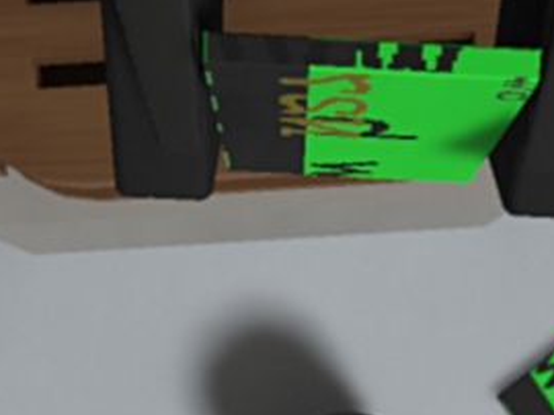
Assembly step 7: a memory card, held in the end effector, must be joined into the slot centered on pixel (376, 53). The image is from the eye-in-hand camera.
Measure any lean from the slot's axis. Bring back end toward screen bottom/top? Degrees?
Toward screen bottom, 3.8°
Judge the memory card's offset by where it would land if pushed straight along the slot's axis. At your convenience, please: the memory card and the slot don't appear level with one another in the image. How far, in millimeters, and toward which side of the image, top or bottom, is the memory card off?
Toward the bottom, 19 mm
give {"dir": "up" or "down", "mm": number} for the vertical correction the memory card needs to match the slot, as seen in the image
{"dir": "up", "mm": 19}
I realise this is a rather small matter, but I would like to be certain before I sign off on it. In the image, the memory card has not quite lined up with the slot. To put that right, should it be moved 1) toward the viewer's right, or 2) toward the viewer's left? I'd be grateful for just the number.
1
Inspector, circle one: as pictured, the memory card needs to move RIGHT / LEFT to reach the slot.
Right
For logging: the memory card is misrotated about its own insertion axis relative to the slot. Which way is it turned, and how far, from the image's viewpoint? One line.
clockwise 5.8 degrees
